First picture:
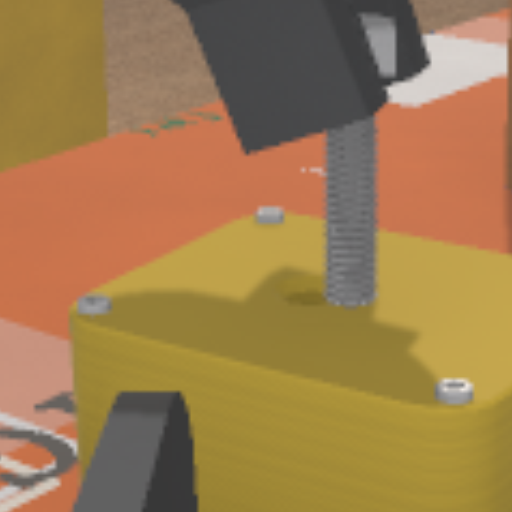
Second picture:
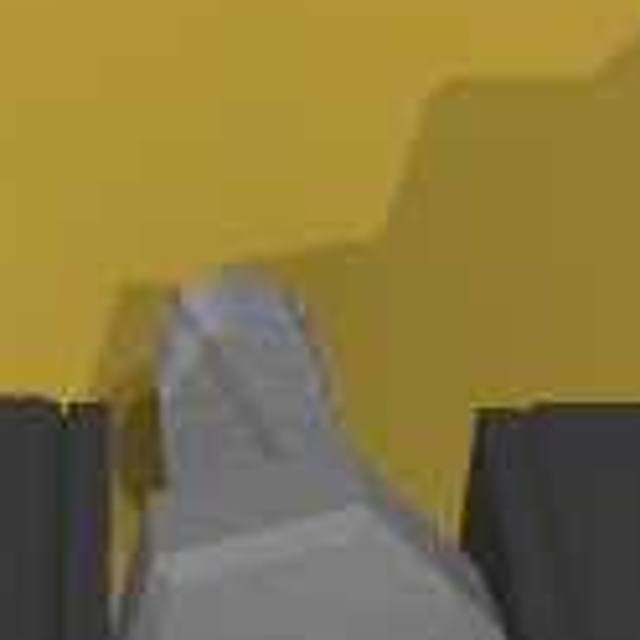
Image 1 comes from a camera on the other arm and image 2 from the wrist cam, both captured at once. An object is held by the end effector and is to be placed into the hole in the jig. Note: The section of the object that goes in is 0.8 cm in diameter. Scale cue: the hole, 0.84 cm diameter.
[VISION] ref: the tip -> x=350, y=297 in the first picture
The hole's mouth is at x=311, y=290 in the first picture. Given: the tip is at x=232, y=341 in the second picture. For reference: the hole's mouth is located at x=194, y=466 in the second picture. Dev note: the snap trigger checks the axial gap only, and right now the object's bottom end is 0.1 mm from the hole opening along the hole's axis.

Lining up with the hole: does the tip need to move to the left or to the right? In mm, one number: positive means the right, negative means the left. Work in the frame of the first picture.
-5.9
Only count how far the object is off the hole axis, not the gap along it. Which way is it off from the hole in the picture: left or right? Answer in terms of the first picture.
Right
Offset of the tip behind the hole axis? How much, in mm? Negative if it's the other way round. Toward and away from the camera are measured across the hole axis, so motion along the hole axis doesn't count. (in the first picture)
-3.7
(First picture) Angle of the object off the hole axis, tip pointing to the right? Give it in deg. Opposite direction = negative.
0.0
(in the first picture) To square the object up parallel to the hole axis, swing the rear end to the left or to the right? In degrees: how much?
0.0 deg
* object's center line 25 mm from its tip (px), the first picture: x=350, y=136
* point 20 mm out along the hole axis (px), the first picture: x=310, y=163
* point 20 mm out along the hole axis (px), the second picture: x=215, y=624
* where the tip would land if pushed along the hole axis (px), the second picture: x=232, y=340
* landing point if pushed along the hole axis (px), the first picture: x=350, y=298
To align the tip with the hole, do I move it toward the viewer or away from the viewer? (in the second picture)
away
